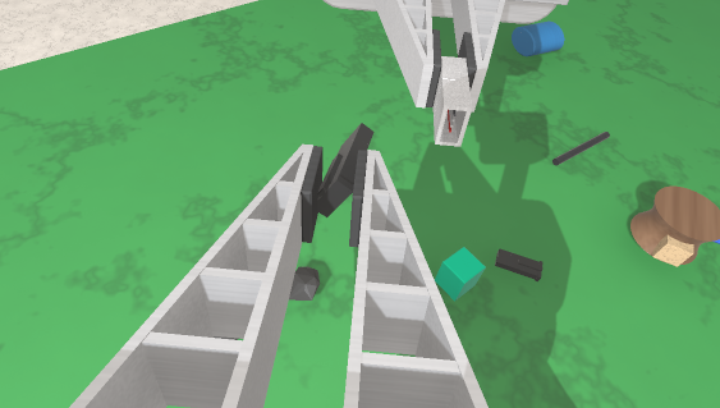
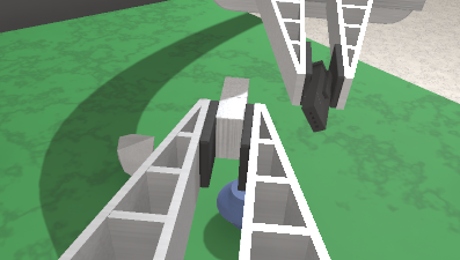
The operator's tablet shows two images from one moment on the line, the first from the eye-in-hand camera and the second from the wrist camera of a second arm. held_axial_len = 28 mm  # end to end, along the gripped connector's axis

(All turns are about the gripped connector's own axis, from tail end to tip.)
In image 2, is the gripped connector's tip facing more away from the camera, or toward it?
toward

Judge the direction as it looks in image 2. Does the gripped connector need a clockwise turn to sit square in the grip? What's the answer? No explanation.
yes
